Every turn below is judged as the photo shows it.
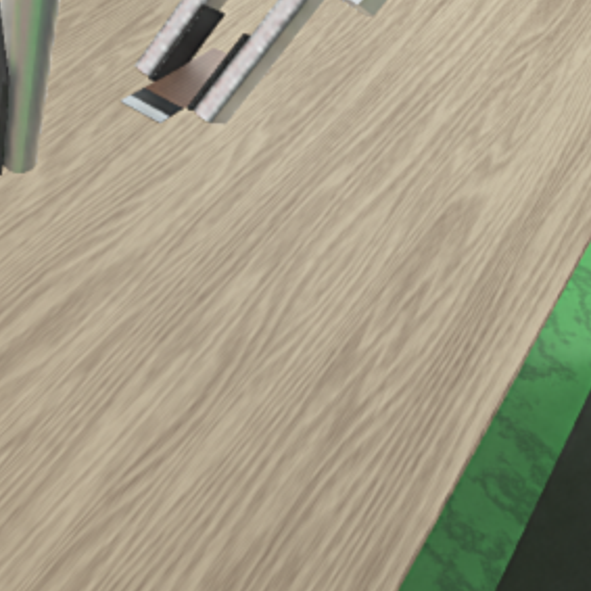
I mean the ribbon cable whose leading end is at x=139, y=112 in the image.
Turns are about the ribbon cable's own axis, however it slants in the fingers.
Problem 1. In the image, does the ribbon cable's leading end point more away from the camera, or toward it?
toward

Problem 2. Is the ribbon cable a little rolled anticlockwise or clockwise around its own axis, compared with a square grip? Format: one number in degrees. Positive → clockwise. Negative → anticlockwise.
-11
